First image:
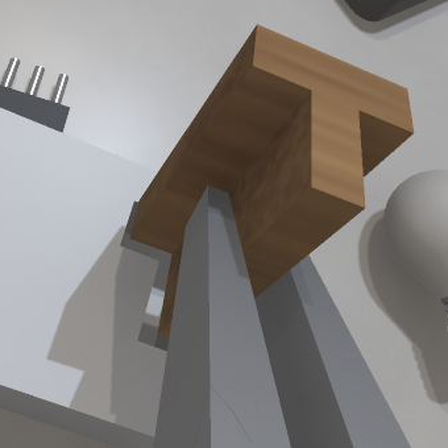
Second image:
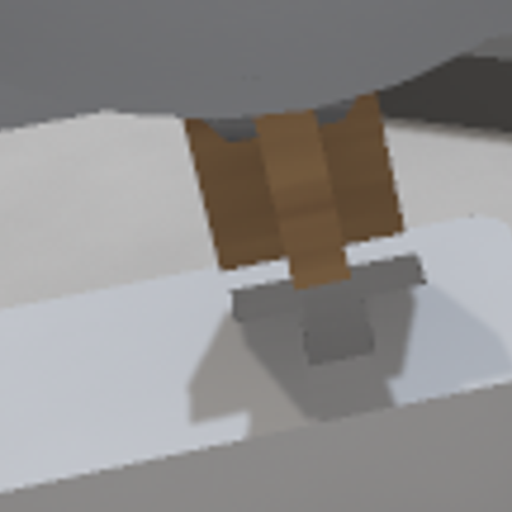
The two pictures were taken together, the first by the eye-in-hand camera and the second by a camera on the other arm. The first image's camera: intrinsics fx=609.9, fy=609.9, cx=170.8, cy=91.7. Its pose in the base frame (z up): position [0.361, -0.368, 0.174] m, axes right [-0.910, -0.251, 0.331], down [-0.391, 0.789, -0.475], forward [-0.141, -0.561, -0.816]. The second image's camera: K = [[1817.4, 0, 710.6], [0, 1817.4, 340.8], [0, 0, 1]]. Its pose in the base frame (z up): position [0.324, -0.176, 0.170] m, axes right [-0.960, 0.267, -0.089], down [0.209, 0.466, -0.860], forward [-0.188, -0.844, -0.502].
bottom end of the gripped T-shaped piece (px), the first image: (186, 276)
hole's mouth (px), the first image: (175, 281)
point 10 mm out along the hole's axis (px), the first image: (192, 270)
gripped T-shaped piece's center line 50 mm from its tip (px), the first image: (321, 135)
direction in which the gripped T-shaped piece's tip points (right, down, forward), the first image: [-0.36, 0.61, 0.70]
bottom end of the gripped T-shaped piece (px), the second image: (315, 259)
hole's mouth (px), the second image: (333, 313)
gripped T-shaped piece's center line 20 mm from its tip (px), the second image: (283, 119)
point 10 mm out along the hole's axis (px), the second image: (319, 250)
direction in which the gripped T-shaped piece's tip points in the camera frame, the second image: [0.14, 0.93, 0.34]
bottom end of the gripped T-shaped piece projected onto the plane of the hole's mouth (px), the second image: (329, 318)
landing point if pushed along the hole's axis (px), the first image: (170, 287)

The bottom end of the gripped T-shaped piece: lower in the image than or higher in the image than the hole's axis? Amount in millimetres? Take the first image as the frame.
lower, 1 mm

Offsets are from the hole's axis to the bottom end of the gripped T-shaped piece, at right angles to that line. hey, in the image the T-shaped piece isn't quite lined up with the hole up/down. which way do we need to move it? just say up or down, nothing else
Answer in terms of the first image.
up

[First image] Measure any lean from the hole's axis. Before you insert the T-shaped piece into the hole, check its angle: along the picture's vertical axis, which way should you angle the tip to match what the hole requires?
Up

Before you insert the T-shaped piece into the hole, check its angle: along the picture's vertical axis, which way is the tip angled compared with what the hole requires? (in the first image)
Down

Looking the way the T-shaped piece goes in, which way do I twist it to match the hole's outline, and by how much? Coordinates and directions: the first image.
Clockwise, 2°

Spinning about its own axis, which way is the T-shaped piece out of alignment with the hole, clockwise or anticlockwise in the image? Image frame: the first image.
It's out anticlockwise.

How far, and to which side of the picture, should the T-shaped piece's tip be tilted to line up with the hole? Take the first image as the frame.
2° to the right

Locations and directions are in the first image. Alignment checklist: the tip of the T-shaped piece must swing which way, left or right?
right

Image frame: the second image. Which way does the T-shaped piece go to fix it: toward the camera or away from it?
Away from the camera, 1 mm.

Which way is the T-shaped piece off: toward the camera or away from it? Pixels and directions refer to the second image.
Toward the camera, 1 mm.
